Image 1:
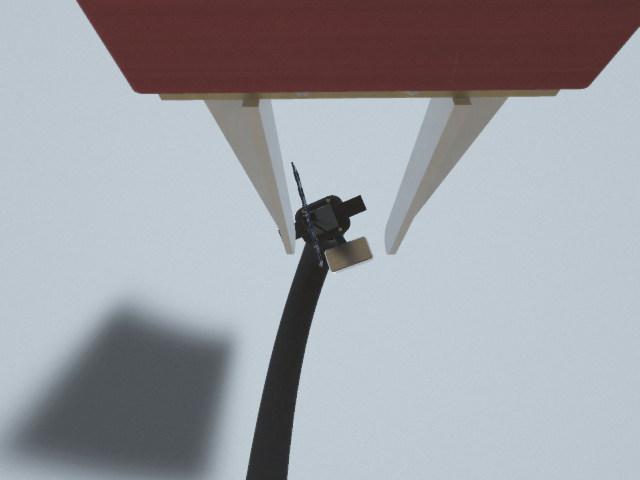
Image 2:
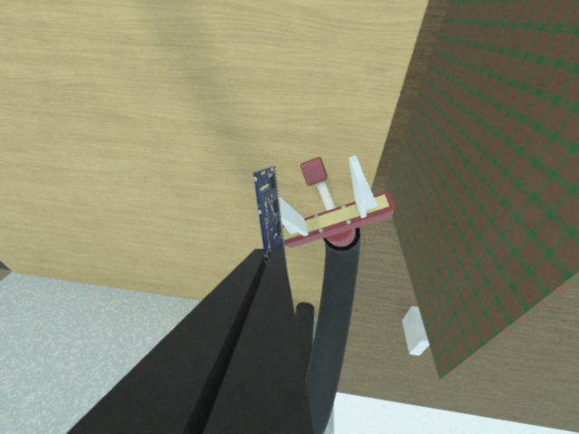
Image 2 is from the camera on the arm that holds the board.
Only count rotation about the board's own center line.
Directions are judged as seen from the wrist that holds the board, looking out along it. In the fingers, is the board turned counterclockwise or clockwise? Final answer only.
counterclockwise

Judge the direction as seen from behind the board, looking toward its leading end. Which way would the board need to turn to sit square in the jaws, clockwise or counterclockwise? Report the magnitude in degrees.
7° clockwise
